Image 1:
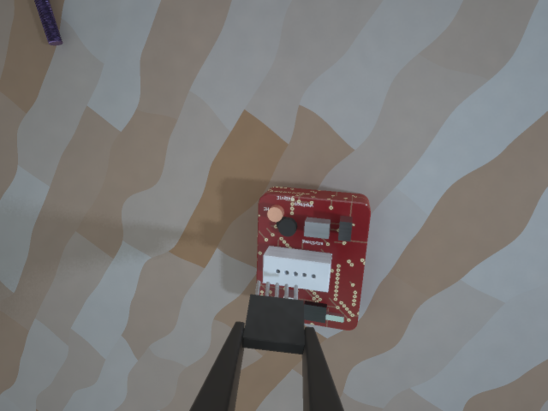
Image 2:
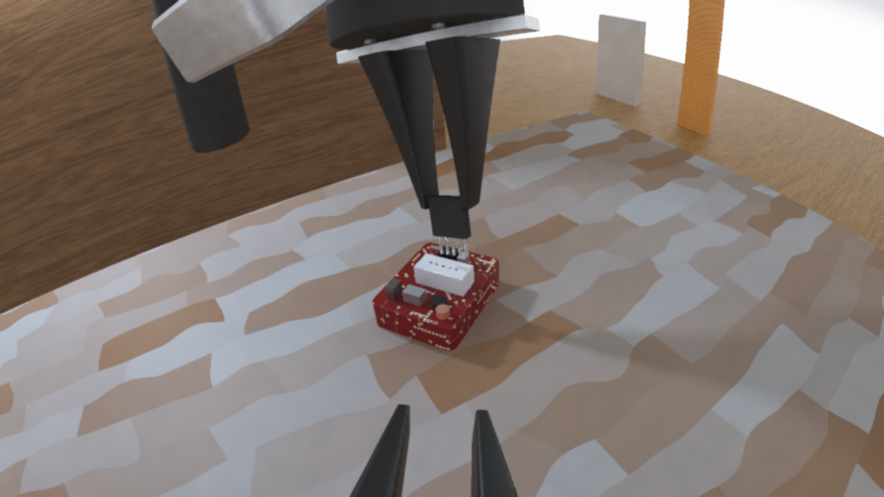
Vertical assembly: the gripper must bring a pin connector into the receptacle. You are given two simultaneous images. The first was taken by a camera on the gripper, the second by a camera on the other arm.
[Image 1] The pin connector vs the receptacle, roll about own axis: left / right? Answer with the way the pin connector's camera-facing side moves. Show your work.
Across its tip, its midline runs from (257, 281) to (297, 286)
Matched to the receptacle, that would run from (256, 283) to (297, 284)
So it's rolled about 6° right
=> Right

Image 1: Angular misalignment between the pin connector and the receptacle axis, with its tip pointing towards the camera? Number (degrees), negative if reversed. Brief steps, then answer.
Tip at (277, 284)
20 mm back along its center line: (274, 325)
If it were straight, that would be at (264, 314)
The difference has a component of 7.3 px away from the camera
At about 2.64 px/mm, that's 7.3 / 2.64 = 2.8 mm
Its tail end leans asin(2.8 / 20) = 8° that way, so its tip points towards the camera
=> +8

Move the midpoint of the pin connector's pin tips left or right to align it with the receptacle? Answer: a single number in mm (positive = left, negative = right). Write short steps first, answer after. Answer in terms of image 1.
Tip at (277, 284), receptacle at (295, 274)
Gap along the axis ≈ 7.1 mm
Pushed straight in, it lands at (281, 275)
Its miss has a component of 12.7 px left
Scale that way ≈ 2.58 px/mm
Offset = 12.7 / 2.58 = 4.9 mm
=> -4.9

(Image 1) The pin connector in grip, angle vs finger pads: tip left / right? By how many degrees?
0 degrees

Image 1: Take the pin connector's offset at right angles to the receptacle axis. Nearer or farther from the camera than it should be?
farther

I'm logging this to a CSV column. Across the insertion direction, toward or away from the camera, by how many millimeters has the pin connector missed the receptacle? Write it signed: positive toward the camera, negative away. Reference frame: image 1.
-2.9

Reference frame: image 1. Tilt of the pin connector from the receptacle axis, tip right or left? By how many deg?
Left, 13 degrees

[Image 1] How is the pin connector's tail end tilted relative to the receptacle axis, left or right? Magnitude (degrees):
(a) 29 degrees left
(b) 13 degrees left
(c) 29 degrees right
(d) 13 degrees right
d
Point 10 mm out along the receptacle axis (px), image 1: (290, 286)
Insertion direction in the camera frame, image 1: [0.22, -0.26, 0.94]
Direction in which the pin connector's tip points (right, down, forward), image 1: [0.05, -0.46, 0.89]
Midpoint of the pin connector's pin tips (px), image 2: (454, 254)
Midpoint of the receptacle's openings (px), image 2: (443, 265)
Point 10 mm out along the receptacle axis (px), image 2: (441, 248)
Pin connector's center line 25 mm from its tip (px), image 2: (447, 203)
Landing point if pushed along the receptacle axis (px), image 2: (455, 266)

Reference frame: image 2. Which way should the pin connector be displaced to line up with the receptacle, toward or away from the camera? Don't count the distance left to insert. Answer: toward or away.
away

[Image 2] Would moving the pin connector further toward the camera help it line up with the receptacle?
No
